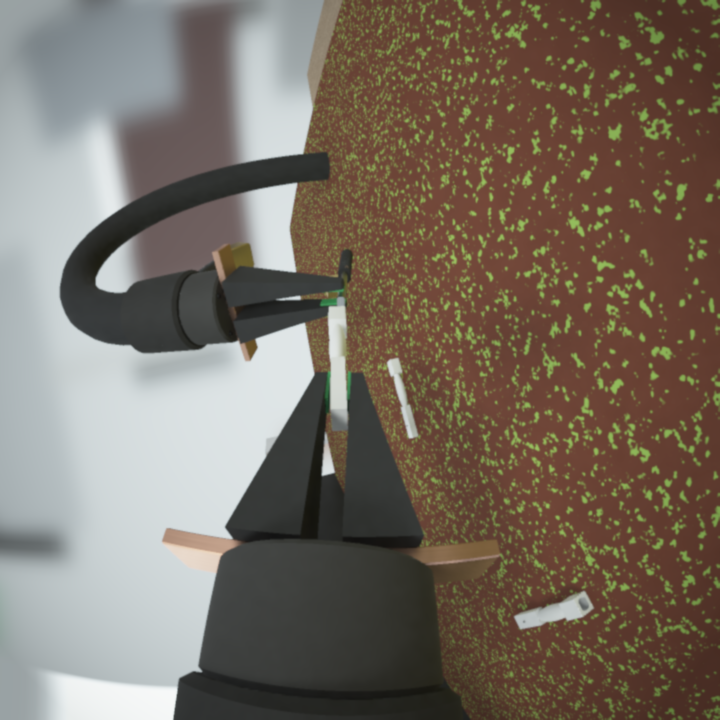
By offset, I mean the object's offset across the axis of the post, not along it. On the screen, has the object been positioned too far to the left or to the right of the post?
It has been positioned too far to the left.
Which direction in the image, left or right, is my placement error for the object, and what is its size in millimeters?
Left, 1 mm
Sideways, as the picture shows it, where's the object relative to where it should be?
Too far left
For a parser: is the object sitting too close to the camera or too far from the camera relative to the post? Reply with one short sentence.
It is too close to the camera.
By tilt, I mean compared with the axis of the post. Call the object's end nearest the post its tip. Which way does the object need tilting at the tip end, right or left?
Right
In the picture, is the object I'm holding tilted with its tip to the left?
Yes
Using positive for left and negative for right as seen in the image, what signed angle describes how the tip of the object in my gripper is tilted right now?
4°
